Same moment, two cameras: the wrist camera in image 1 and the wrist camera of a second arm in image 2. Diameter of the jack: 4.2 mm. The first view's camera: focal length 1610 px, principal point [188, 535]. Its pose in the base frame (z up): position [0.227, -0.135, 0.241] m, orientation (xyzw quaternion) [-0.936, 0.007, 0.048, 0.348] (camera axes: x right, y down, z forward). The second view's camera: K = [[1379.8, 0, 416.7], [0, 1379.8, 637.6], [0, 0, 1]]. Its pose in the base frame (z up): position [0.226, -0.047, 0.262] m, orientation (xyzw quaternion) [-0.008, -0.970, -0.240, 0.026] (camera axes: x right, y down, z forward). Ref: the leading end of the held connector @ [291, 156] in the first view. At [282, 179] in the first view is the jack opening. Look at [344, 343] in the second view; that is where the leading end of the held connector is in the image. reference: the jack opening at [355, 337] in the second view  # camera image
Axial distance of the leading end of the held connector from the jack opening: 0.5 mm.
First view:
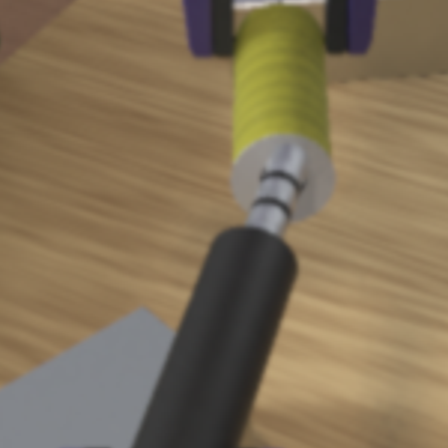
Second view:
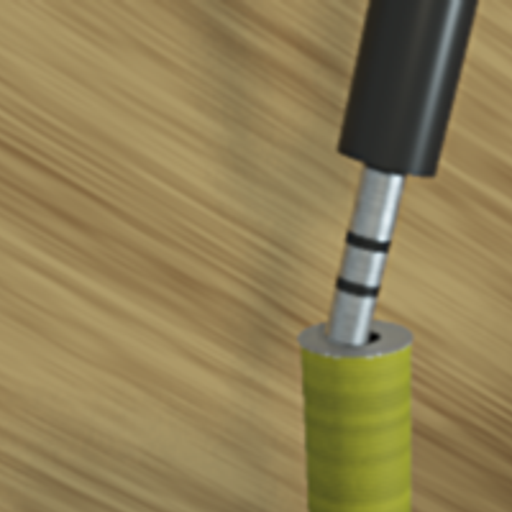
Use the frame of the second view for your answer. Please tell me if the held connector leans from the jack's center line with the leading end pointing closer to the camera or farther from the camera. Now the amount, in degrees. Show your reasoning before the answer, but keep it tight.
If it were straight, the held connector would be seen about 71° from end-on
It's seen about 77° from end-on
Its tail end leans 77 - 71 = 6° farther from the camera, so its leading end points closer to the camera
Answer: 6° closer
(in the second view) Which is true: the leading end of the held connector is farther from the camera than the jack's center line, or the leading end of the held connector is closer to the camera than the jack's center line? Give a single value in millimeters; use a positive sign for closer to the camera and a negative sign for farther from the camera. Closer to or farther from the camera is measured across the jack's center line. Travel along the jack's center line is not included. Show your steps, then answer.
The second view: leading end at [344, 343], jack at [355, 337]
The first view: leading end at [291, 156], jack at [282, 179]
Let g be the gap along the axis, d the offset away from the second view's camera, and s the offset to the right in the second view
s ≈ -0.9 mm
In the second view it looks -0.4 mm out along the axis: 0.95 g + 0.32 d = -0.4
In the first view it looks -2.0 mm out along the axis: 0.56 g + 0.83 d + 0.02 s = -2.0
Solving: g = 0.5 mm, d = -2.7 mm
Answer: 2.7
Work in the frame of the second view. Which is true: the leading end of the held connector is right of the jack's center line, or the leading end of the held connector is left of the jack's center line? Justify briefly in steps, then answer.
Leading end at [344, 343], jack at [355, 337]
Gap along the axis ≈ 0.5 mm
Pushed straight in, it lands at [344, 349]
Its miss has a component of 11.3 px left
Scale that way ≈ 12.45 px/mm
Offset = 11.3 / 12.45 = 0.9 mm
Answer: left
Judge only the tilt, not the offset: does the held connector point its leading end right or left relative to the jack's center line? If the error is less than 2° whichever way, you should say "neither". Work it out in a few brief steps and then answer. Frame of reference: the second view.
Leading end at [344, 343]
20 mm back along its center line: [405, 80]
If it were straight, that would be at [336, 74]
The difference has a component of 68.9 px right
At about 13.77 px/mm, that's 68.9 / 13.77 = 5.0 mm
Its tail end leans asin(5.0 / 20) = 14° that way, so its leading end points left
Answer: left
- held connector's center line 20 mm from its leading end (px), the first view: [235, 310]
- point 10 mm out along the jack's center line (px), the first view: [284, 246]
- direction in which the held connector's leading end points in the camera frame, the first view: [0.27, -0.77, 0.59]
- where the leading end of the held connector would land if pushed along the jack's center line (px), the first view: [291, 153]
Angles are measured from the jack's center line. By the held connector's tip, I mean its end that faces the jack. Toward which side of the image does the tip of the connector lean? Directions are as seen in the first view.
Right
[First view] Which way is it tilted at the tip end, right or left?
right
